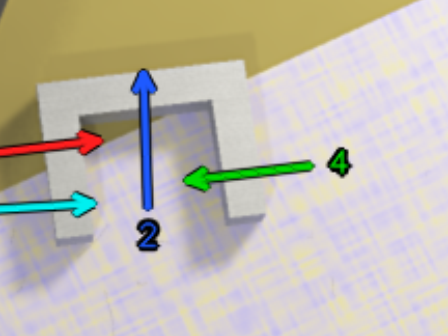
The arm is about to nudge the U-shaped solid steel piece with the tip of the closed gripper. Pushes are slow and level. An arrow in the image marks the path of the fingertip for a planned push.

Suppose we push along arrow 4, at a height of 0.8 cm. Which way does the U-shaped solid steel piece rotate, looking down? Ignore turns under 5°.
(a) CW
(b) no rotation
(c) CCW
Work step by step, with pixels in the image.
The push goes from (309, 165) to (188, 180).
In the image, it goes mostly left.
The center of mass is at (147, 135).
The push's line passes below the center of mass.
Pushing left, below the center of mass, turns it clockwise.
Answer: a
